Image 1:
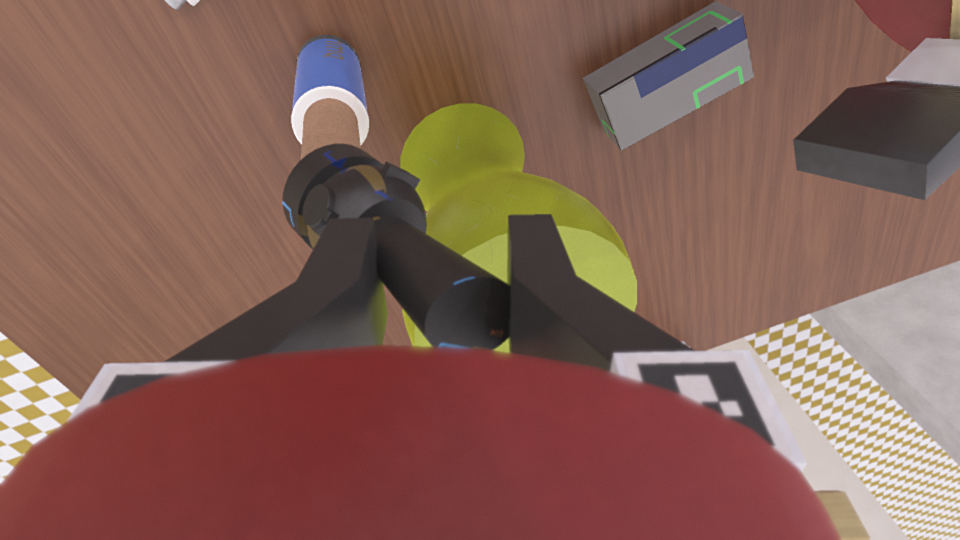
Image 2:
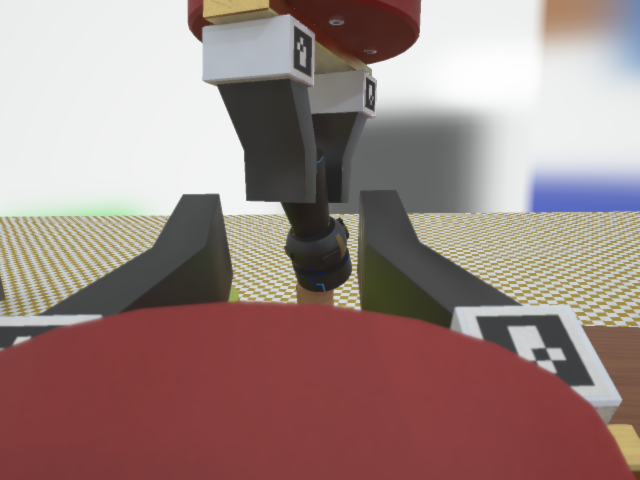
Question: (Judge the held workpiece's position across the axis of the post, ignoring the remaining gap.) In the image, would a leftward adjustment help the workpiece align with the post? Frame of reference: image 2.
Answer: Yes
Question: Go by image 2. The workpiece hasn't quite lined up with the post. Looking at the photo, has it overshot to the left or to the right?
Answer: It has overshot to the right.
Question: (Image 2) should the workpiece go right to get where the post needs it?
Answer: no
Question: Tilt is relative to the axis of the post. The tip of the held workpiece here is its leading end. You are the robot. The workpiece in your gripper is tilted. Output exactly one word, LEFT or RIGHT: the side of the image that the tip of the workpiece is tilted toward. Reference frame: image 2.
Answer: RIGHT
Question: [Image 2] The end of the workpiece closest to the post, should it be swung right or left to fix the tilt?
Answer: It should be swung left.
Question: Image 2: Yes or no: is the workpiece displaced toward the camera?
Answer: Yes
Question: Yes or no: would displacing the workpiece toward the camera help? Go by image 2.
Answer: No
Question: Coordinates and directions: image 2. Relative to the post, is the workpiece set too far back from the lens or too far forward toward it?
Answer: Too far forward toward the lens, 3.3 mm.
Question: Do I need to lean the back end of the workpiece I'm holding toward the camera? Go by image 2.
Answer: No.
